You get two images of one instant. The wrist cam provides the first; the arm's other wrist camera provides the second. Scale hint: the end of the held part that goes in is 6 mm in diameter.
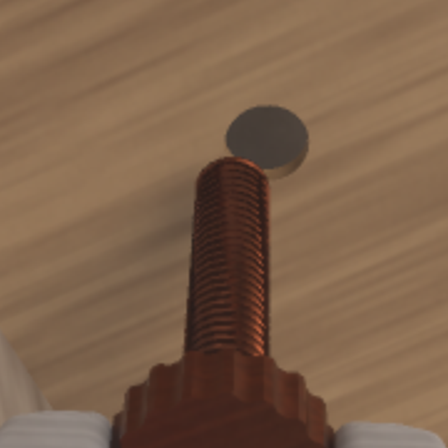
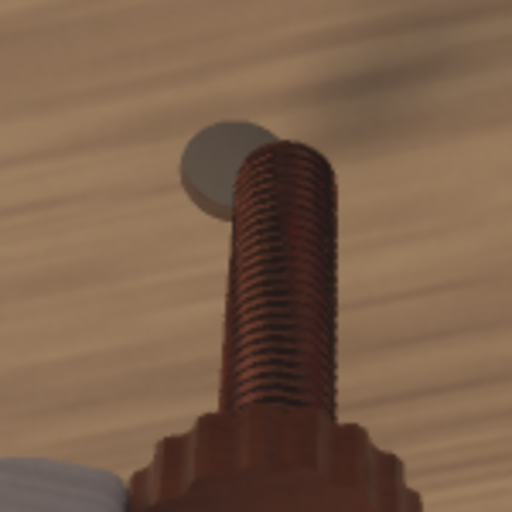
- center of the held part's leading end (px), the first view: (233, 188)
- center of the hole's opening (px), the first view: (267, 143)
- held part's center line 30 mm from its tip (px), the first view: (224, 404)
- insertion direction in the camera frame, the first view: [-0.06, -0.54, 0.84]
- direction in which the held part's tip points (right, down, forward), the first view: [-0.02, -0.54, 0.84]
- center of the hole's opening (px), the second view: (237, 172)
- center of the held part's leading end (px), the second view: (286, 184)
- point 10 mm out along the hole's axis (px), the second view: (222, 255)
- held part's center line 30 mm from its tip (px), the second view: (274, 480)
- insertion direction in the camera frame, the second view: [0.03, -0.53, 0.85]
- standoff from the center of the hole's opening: 4 mm
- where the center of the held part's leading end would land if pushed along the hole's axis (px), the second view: (290, 153)
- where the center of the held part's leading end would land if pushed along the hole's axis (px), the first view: (231, 165)
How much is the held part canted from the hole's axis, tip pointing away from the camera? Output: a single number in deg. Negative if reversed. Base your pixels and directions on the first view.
0
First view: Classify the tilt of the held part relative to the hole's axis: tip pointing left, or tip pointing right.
right
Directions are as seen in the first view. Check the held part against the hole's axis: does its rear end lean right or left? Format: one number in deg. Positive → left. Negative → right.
3
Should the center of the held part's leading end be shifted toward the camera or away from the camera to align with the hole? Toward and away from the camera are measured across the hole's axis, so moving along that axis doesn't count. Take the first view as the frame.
toward
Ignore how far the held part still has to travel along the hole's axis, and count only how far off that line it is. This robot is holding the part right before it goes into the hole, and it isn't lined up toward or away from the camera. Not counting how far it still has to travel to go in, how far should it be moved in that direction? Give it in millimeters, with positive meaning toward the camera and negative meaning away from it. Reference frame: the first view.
+2 mm
